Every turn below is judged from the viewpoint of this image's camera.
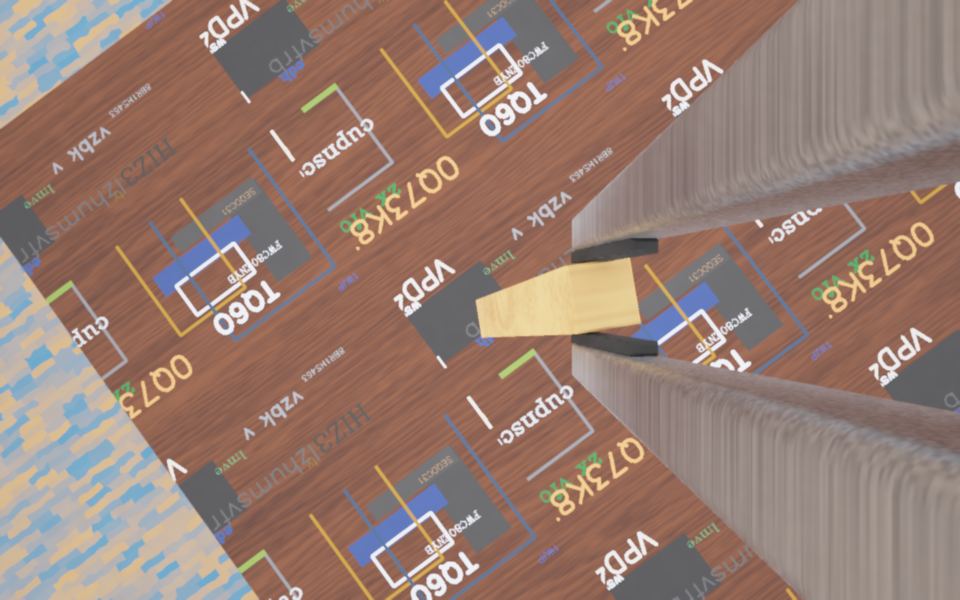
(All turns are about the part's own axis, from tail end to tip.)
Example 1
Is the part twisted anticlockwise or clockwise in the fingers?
anticlockwise
